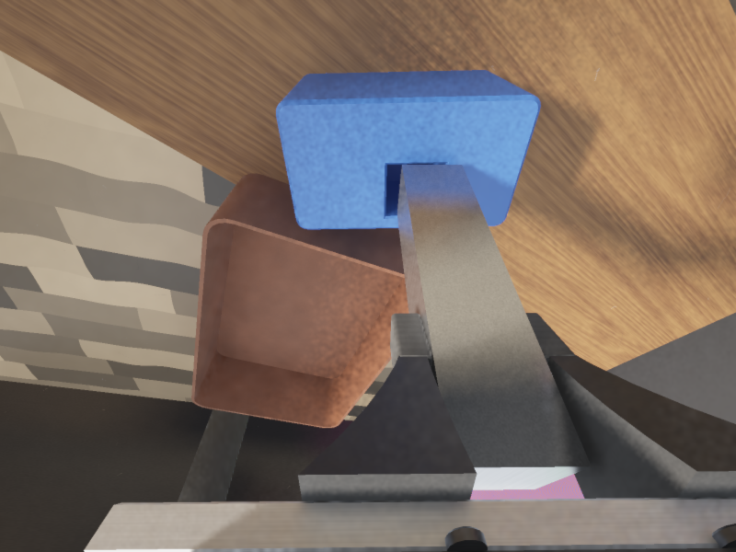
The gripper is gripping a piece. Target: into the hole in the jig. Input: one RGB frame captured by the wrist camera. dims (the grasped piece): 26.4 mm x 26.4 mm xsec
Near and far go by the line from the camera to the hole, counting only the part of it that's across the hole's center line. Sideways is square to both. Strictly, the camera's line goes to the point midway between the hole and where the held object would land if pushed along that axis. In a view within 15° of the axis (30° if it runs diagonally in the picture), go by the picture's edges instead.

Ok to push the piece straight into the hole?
No. Swing the piece's tail end 2° to the right and 6° nearer to the camera, pivoting on its tip. Move the piece 6.0 mm to the left. Then slide it straight in.

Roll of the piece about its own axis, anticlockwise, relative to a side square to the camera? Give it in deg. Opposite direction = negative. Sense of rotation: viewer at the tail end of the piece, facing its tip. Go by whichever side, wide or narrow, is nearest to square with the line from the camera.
-20

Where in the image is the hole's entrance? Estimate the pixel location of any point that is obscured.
[414, 192]

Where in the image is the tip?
[427, 191]

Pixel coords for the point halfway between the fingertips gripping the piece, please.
[462, 331]

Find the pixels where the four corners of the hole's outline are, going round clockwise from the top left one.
[386, 165], [446, 164], [438, 216], [385, 217]

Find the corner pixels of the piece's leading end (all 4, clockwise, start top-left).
[401, 164], [462, 164], [449, 214], [397, 214]

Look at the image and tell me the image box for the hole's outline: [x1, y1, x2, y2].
[385, 164, 446, 217]

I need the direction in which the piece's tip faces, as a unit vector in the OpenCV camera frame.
[-0.01, -0.74, 0.67]

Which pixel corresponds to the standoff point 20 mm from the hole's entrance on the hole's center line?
[419, 213]

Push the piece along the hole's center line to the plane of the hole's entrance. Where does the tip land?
[426, 188]
